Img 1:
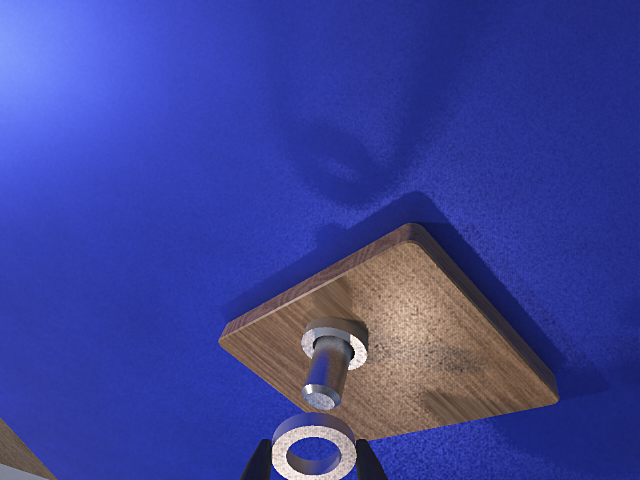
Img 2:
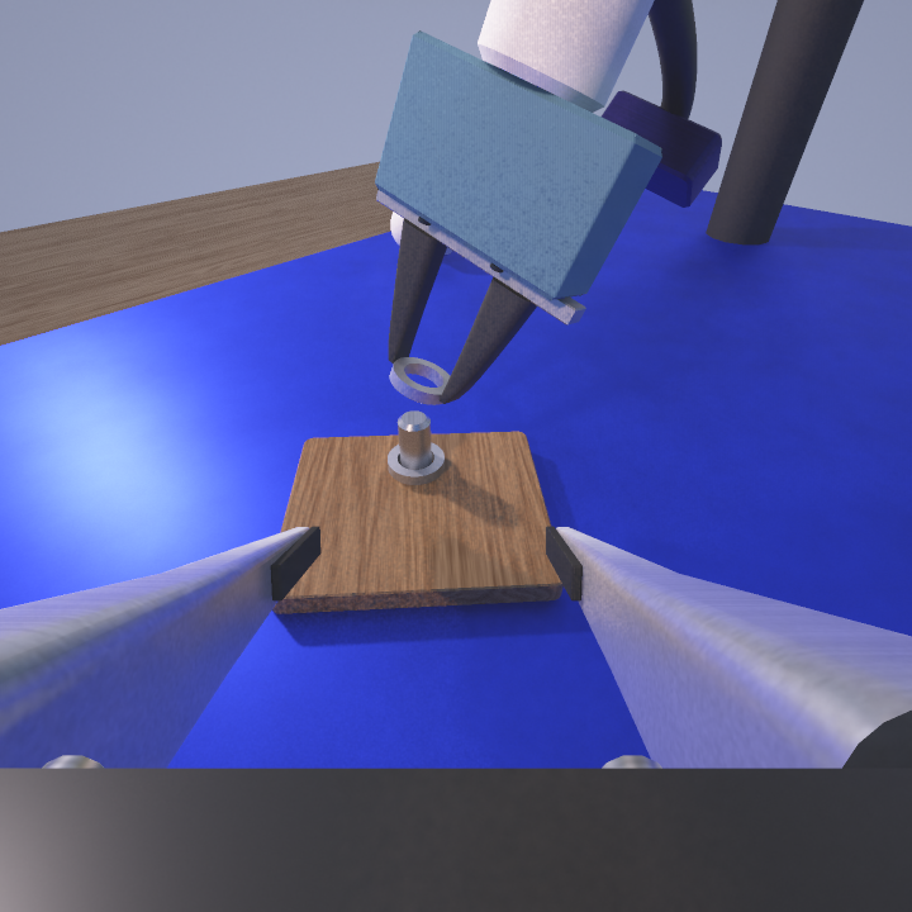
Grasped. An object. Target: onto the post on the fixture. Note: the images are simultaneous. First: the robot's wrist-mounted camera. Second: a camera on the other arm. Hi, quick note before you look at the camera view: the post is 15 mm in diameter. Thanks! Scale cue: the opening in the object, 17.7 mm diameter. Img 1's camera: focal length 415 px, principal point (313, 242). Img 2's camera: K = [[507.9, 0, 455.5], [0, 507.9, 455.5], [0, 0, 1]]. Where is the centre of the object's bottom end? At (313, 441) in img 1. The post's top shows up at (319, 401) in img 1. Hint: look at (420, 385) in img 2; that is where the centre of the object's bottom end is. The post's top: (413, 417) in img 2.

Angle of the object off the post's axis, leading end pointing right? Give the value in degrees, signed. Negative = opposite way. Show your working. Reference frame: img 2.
Leading end at (420, 385)
10 mm back along its center line: (427, 366)
If it were straight, that would be at (419, 365)
The difference has a component of 8.5 px right
At about 2.4 px/mm, that's 8.5 / 2.4 = 3.5 mm
Its back end leans asin(3.5 / 10) = 20° that way, so its leading end points left
Answer: -20
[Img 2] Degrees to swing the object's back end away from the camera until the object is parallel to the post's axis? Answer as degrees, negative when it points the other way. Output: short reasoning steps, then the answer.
Leading end at (420, 385)
10 mm back along its center line: (427, 366)
If it were straight, that would be at (419, 365)
The difference has a component of 0.1 px farther from the camera
At about 1.22 px/mm, that's 0.1 / 1.22 = 0.1 mm
Its back end leans asin(0.1 / 10) = 1° that way, so its leading end points closer to the camera
Answer: -1
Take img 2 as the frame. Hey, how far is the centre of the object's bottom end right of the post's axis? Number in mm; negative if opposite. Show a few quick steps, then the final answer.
Leading end at (420, 385), post at (413, 417)
Gap along the axis ≈ 16.1 mm
Pushed straight on, it lands at (421, 416)
Its miss has a component of 7.6 px right
Scale that way ≈ 2.24 px/mm
Offset = 7.6 / 2.24 = 3.4 mm
Answer: 3.4
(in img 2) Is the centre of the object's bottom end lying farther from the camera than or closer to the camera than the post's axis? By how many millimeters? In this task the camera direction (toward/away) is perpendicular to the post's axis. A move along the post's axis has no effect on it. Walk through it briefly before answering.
Img 2: leading end at (420, 385), post at (413, 417)
Img 1: leading end at (313, 441), post at (319, 401)
Let g be the gap along the axis, d the offset away from img 2's camera, and s the offset to the right in img 2
s ≈ 3.4 mm
In img 2 it looks 13.4 mm out along the axis: 0.81 g + 0.58 d - 0.01 s = 13.4
In img 1 it looks 12.6 mm out along the axis: 0.88 g - 0.29 d - 0.39 s = 12.6
Solving: g = 16.1 mm, d = 0.7 mm
Answer: farther, 0.7 mm
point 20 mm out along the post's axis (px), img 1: (305, 456)
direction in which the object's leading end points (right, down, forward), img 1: [0.00, -0.41, 0.91]
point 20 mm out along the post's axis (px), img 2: (411, 379)
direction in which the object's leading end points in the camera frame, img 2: [-0.36, 0.74, 0.57]
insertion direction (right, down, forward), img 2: [-0.01, 0.77, 0.64]
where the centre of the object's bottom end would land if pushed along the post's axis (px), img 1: (325, 398)
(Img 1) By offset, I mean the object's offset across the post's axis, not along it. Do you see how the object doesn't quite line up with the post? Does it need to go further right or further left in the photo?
It needs to go further left.
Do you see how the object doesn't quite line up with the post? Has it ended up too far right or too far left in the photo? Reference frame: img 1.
It's ended up too far right.
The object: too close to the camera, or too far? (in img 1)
Too close
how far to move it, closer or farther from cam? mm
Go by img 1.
farther, 3.1 mm
